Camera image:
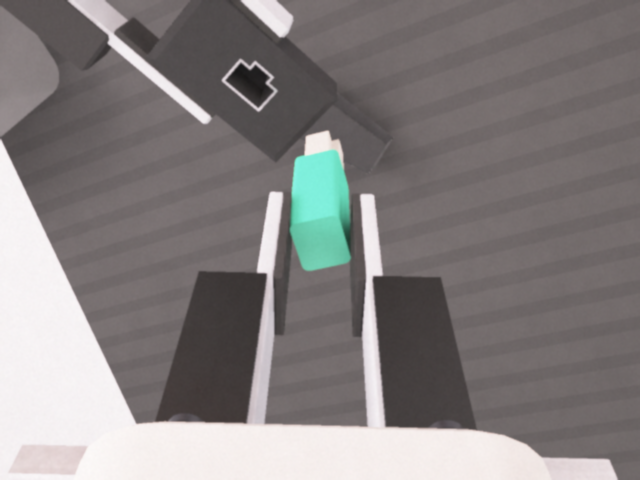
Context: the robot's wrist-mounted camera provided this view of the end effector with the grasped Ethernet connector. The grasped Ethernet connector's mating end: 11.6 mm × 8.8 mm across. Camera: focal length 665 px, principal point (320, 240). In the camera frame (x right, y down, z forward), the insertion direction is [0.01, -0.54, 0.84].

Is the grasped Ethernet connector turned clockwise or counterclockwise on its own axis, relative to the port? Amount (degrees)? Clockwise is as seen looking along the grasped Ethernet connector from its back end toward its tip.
33 degrees clockwise
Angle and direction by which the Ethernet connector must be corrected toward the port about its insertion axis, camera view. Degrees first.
33° counterclockwise
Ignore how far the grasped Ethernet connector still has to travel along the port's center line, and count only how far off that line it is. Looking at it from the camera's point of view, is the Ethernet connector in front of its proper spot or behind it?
behind
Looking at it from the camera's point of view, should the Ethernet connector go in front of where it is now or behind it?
front
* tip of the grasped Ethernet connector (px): (322, 150)
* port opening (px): (249, 85)
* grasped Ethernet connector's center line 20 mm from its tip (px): (321, 183)
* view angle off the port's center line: 21 degrees
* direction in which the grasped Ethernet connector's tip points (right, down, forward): [0.01, -0.54, 0.84]
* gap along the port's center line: 0.7 mm
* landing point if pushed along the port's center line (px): (322, 149)
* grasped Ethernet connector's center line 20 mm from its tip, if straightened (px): (321, 183)
